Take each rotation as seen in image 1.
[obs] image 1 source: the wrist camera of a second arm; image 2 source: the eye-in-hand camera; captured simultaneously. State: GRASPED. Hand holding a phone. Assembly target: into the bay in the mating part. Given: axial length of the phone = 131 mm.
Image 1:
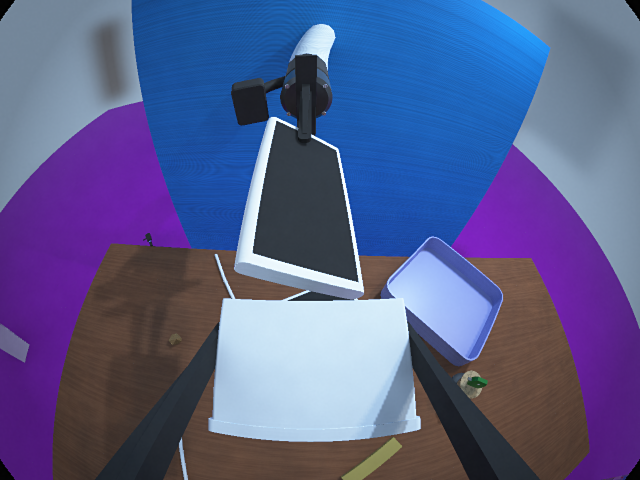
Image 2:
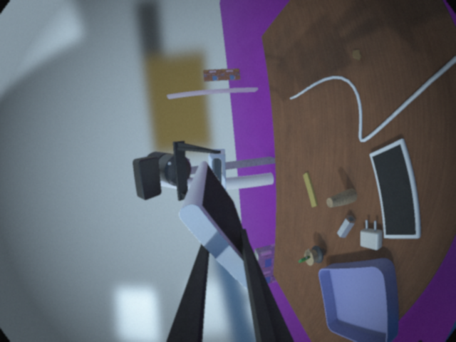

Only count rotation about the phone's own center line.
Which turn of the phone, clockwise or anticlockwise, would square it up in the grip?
Anticlockwise
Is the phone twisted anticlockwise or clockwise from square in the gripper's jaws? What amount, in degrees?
Clockwise, 32 degrees
